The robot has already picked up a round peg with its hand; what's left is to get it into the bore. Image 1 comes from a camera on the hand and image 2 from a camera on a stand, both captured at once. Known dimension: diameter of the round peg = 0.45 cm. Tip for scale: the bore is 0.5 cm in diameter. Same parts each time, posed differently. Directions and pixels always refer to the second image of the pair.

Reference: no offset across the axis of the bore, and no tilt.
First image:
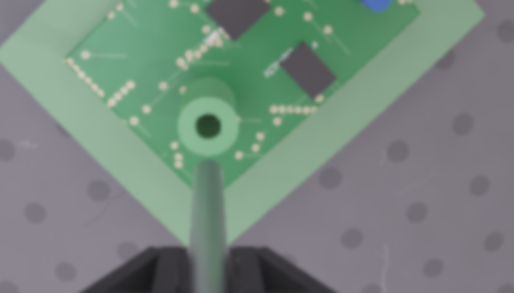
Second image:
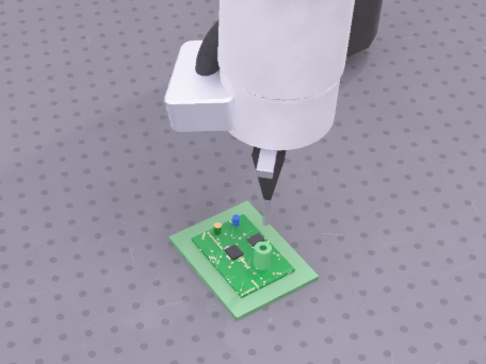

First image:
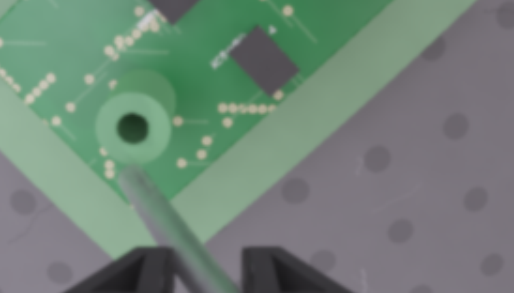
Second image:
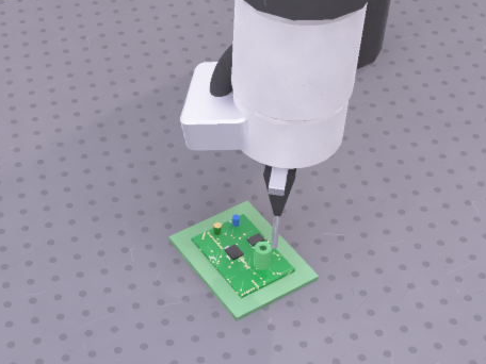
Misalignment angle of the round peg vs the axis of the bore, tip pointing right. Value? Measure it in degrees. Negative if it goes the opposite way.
0
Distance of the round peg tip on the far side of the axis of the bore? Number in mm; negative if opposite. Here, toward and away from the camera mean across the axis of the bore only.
-1
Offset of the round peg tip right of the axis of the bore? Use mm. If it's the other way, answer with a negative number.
7
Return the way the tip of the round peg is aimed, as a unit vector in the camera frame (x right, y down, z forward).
[-0.05, 0.89, 0.46]

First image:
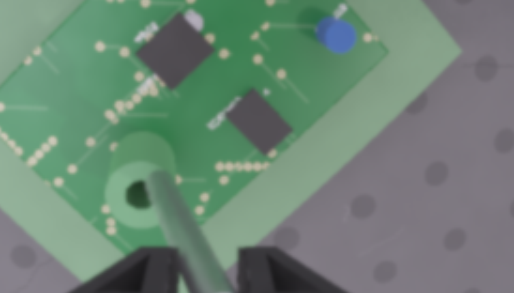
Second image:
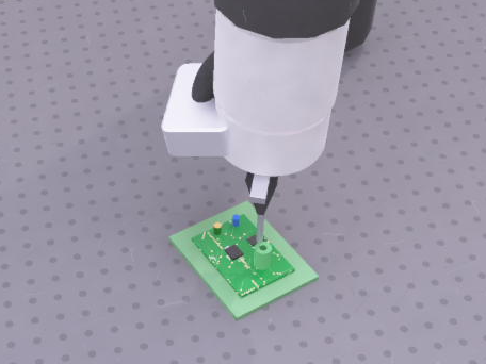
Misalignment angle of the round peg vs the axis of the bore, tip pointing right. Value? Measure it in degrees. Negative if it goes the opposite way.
1
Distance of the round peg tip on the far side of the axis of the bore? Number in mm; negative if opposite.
3
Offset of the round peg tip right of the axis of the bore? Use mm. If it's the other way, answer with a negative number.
-3
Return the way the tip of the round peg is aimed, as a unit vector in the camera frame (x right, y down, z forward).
[0.02, 0.79, 0.62]

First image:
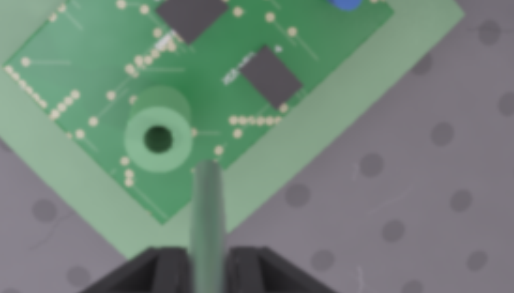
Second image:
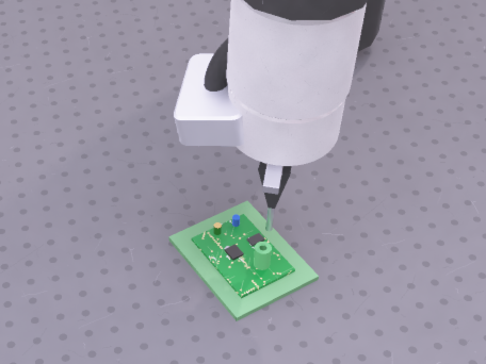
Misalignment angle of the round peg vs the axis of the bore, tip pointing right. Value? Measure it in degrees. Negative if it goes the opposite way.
-1
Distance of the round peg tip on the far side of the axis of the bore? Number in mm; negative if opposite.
8
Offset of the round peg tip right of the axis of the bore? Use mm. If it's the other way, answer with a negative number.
3
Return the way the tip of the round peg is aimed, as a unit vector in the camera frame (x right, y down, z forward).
[0.00, 0.65, 0.76]

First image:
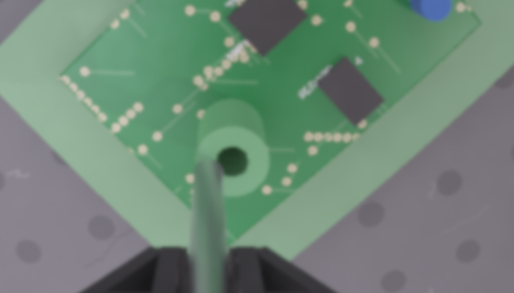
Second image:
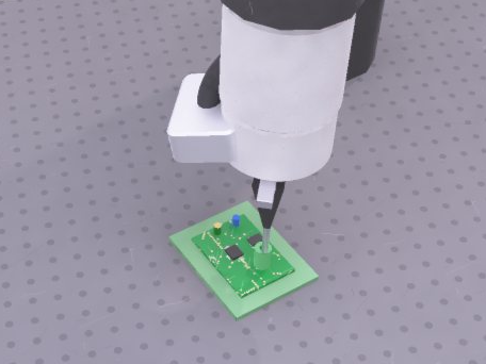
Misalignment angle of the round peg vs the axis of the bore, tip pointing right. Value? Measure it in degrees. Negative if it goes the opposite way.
0
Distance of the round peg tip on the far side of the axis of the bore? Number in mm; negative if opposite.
-4
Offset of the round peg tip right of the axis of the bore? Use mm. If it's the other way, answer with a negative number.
1
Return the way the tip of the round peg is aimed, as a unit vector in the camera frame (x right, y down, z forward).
[0.01, 0.70, 0.71]
